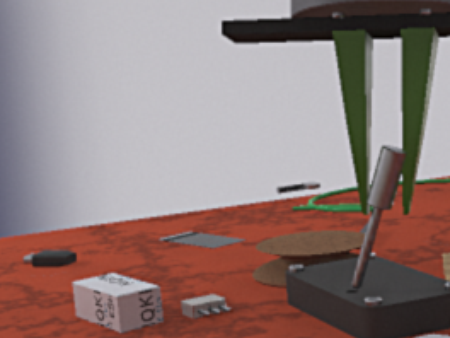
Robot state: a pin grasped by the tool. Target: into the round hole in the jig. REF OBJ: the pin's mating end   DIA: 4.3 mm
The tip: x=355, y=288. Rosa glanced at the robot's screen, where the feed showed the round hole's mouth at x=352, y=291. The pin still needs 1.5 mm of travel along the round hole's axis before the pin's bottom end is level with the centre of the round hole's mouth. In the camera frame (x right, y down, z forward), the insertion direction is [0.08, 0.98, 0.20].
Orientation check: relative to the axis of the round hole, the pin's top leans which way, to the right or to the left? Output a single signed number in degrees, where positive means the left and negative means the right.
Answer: -19
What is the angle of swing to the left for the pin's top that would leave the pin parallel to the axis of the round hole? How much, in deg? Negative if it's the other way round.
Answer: 19
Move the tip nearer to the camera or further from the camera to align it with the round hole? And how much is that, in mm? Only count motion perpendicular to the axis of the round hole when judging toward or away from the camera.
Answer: Unclear from this view: probably between 7.0 mm nearer and 5.0 mm further. I'd look again from closer, or from another side.
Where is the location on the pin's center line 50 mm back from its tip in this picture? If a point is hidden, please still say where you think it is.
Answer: x=388, y=172
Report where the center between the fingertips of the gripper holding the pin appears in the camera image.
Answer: x=385, y=214
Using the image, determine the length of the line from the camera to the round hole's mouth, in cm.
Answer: 48.8 cm
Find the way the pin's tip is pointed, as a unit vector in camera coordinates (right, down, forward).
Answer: [-0.25, 0.94, 0.25]
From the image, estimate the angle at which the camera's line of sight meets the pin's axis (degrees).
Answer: 74°
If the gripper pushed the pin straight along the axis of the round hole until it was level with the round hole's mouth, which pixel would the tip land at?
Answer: x=355, y=292
